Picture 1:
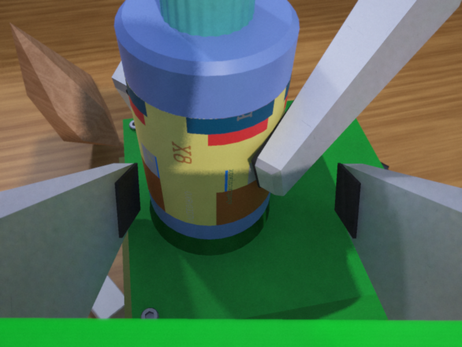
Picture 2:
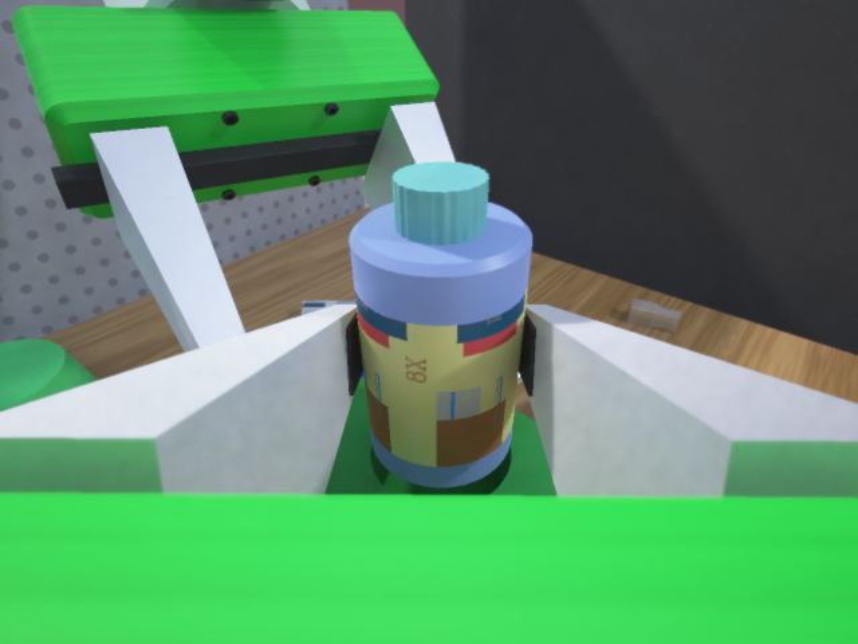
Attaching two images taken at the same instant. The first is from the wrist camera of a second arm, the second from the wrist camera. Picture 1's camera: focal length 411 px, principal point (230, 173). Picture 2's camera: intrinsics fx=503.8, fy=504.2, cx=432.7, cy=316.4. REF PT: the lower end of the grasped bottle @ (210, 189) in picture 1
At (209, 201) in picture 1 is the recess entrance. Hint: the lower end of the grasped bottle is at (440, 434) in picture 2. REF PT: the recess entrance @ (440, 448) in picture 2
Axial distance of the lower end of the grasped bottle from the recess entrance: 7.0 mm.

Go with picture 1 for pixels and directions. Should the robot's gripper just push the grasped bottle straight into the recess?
Yes. It's lined up and straight, so guide it straight in.
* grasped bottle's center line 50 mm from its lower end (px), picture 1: (208, 79)
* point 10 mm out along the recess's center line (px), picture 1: (209, 185)
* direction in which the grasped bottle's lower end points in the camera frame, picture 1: [-0.03, 0.63, 0.78]
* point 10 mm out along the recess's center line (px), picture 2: (440, 426)
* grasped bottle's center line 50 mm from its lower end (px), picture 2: (440, 297)
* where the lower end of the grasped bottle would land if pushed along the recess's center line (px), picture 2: (440, 449)
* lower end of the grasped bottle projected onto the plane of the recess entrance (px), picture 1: (210, 200)
